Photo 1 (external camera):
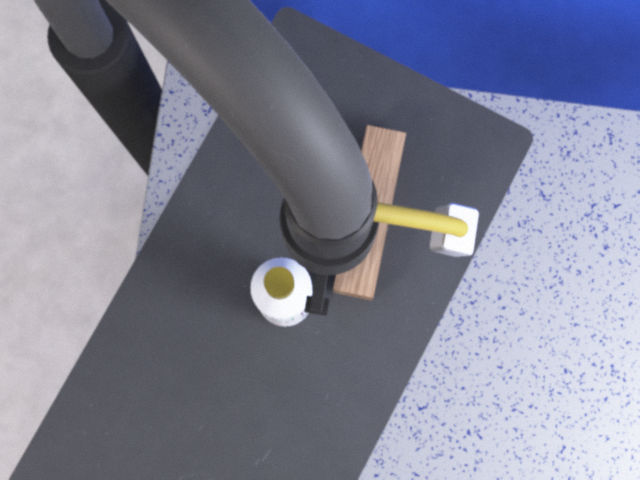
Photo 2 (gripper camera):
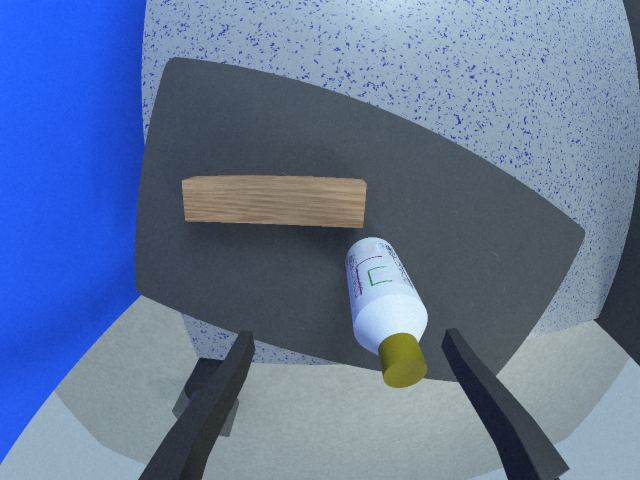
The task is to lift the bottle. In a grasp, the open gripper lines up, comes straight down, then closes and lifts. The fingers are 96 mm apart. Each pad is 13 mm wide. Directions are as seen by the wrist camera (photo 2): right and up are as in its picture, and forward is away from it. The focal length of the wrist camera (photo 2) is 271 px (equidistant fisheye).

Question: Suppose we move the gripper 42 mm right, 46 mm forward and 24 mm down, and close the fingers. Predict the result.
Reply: It's held firmly, and lifts cleanly.
